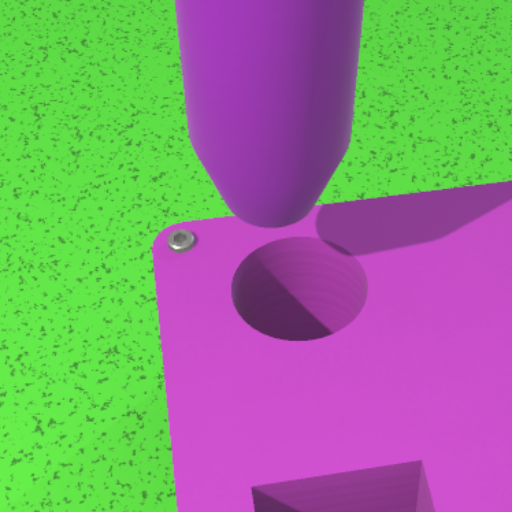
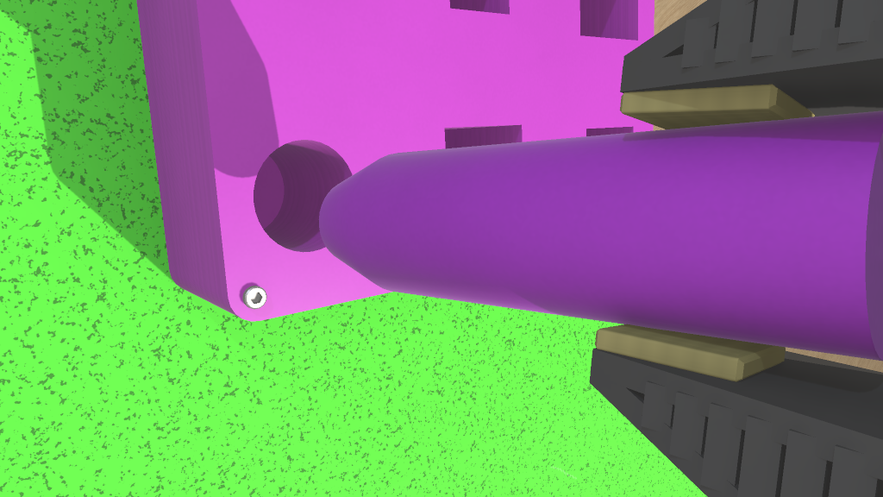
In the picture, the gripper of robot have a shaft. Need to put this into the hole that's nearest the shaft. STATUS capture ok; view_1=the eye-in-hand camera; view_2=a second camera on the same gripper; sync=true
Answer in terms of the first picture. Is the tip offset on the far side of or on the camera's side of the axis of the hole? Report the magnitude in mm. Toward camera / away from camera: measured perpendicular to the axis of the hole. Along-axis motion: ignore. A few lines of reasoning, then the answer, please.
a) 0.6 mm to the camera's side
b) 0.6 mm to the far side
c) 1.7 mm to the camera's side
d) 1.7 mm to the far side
The first picture: tip at (270, 189), hole at (299, 286)
The second picture: tip at (352, 221), hole at (307, 196)
Let g be the gap along the axis, d the offset away from the first picture's camera, and s the offset to the right in the first picture
s ≈ -3.8 mm
In the first picture it looks 16.1 mm out along the axis: 0.65 g + 0.76 d + 0.01 s = 16.1
In the second picture it looks 9.0 mm out along the axis: 0.45 g - 0.89 d - 0.08 s = 9.0
Solving: g = 22.8 mm, d = 1.7 mm
So: d

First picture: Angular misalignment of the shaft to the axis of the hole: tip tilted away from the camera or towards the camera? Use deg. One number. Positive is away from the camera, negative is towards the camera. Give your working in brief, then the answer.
If it were straight, the shaft would be seen about 46° from end-on
It's seen about 39° from end-on
Its rear end leans 46 - 39 = 7° towards the camera, so its tip points away from the camera
So: 7

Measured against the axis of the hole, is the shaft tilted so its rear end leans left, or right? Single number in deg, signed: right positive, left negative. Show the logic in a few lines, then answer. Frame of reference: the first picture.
Tip at (270, 189)
30 mm back along its center line: (270, 49)
If it were straight, that would be at (257, 31)
The difference has a component of 11.4 px right
At about 7.21 px/mm, that's 11.4 / 7.21 = 1.6 mm
Its rear end leans asin(1.6 / 30) = 3° that way, so its tip points left
So: 3

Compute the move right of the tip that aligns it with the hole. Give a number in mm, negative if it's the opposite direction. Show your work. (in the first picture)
Tip at (270, 189), hole at (299, 286)
Gap along the axis ≈ 22.8 mm
Pushed straight in, it lands at (278, 281)
Its miss has a component of 21.2 px left
Scale that way ≈ 5.51 px/mm
Offset = 21.2 / 5.51 = 3.8 mm
So: 3.8
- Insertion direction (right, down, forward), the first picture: [-0.01, 0.57, 0.82]
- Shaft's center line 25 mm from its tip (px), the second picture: (444, 223)
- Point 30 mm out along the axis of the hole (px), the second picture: (380, 203)
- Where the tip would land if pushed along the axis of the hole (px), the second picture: (300, 213)

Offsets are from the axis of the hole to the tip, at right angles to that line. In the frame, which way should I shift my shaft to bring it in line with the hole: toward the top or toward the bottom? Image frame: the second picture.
top

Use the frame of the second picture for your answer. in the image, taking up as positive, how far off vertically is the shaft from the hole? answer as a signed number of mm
-4.0 mm
